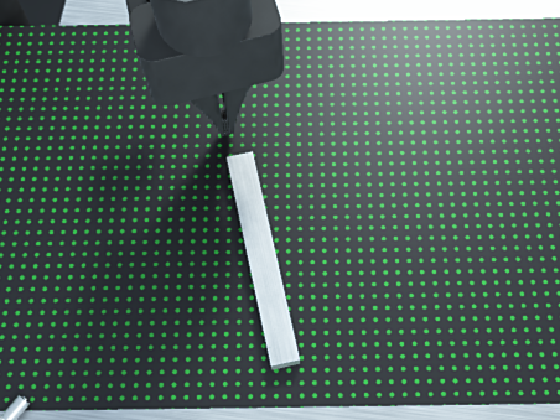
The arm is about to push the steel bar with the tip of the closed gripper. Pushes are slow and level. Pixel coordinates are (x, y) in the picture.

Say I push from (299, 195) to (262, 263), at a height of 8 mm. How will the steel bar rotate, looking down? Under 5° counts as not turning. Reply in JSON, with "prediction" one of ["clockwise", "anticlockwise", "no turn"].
{"prediction": "no turn"}
